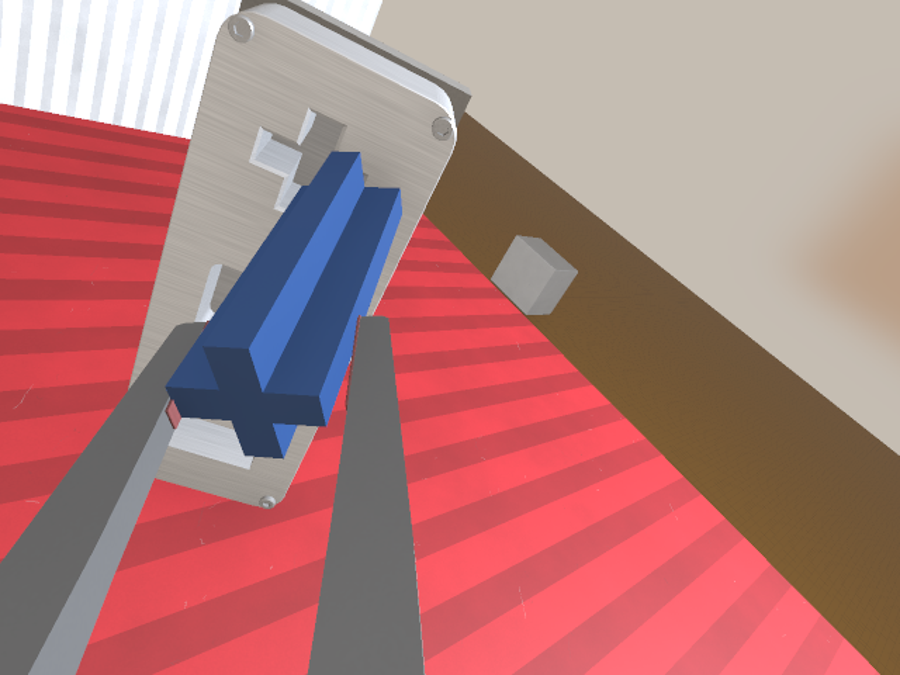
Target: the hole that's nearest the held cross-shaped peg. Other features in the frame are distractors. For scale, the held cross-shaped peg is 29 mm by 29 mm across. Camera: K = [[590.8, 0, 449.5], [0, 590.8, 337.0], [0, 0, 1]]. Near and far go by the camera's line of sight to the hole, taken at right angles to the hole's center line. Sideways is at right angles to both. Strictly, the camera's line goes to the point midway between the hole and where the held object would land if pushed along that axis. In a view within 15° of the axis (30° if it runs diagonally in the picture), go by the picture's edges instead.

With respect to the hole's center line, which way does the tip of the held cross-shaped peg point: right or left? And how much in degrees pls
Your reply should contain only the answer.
right, 5 degrees

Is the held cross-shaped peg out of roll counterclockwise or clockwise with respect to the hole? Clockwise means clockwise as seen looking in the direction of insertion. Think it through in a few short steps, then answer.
Across its tip, its midline runs from [304, 198] to [401, 201]
Matched to the hole, that would run from [305, 177] to [397, 221]
So it's rolled about 27° counterclockwise
Final answer: counterclockwise

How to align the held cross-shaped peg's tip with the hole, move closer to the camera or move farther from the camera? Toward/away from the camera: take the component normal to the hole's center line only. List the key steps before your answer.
Tip at [352, 199], hole at [309, 168]
Gap along the axis ≈ 2.7 mm
Pushed straight in, it lands at [353, 196]
Its miss has a component of 7.2 px farther from the camera
Scale that way ≈ 3.24 px/mm
Offset = 7.2 / 3.24 = 2.2 mm
Final answer: closer

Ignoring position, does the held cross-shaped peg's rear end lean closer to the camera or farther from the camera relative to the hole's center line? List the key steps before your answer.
If it were straight, the held cross-shaped peg would be seen about 21° from end-on
It's seen about 31° from end-on
Its rear end leans 31 - 21 = 10° farther from the camera, so its tip points closer to the camera
Final answer: farther

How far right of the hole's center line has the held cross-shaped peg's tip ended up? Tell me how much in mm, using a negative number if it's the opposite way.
14.4

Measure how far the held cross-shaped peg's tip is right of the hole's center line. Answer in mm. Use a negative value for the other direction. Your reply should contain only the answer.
14.4

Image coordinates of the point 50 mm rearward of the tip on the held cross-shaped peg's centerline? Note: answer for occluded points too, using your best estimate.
[301, 300]

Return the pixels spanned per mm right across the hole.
3.7

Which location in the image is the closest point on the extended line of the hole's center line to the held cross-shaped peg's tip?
[307, 171]
